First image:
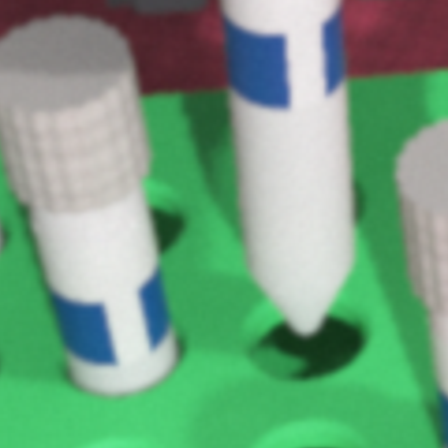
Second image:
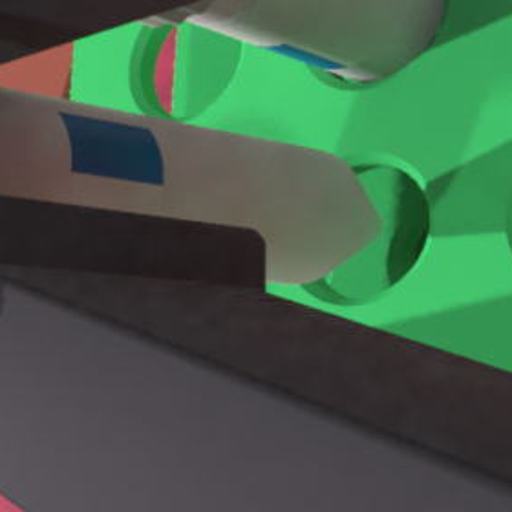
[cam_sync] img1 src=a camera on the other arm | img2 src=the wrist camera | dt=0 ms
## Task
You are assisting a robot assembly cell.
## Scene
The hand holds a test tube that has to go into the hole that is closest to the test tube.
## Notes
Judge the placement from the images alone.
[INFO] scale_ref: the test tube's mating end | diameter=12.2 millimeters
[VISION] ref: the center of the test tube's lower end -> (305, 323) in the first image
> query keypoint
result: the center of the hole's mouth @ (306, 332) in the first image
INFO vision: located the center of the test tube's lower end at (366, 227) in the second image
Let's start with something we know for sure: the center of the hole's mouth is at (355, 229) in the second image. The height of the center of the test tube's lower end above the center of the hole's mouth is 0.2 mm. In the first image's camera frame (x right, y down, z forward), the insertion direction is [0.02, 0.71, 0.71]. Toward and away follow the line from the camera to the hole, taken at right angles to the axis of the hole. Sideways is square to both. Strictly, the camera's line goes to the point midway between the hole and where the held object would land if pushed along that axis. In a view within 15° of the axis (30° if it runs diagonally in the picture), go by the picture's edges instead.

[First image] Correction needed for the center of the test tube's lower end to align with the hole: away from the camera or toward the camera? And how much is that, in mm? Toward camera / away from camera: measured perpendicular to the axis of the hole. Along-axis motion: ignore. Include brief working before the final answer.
The first image: tip at (305, 323), hole at (306, 332)
The second image: tip at (366, 227), hole at (355, 229)
Let g be the gap along the axis, d the offset away from the first image's camera, and s the offset to the right in the first image
s ≈ 0.1 mm
In the first image it looks 1.1 mm out along the axis: 0.7 g + 0.71 d = 1.1
In the second image it looks -0.8 mm out along the axis: 0.53 g - 0.78 d - 0.34 s = -0.8
Solving: g = 0.3 mm, d = 1.2 mm
So: Toward, 1.2 mm

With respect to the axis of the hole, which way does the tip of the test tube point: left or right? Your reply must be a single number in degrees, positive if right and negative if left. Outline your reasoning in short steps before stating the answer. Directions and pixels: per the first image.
Tip at (305, 323)
30 mm back along its center line: (290, 127)
If it were straight, that would be at (273, 129)
The difference has a component of 16.8 px right
At about 9.45 px/mm, that's 16.8 / 9.45 = 1.8 mm
Its tail end leans asin(1.8 / 30) = 3° that way, so its tip points left
So: -3
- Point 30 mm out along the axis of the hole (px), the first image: (274, 138)
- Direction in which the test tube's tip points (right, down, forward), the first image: [-0.04, 0.71, 0.70]
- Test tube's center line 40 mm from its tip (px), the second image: (81, 185)
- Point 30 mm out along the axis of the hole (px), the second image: (153, 178)
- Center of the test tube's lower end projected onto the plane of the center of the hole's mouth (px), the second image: (368, 227)
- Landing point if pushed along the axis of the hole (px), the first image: (305, 325)

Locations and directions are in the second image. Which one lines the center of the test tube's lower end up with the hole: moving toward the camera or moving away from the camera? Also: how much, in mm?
Away, 1.2 mm

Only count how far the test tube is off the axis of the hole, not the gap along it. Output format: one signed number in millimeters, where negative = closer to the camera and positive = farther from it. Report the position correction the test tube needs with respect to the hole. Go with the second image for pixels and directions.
1.2
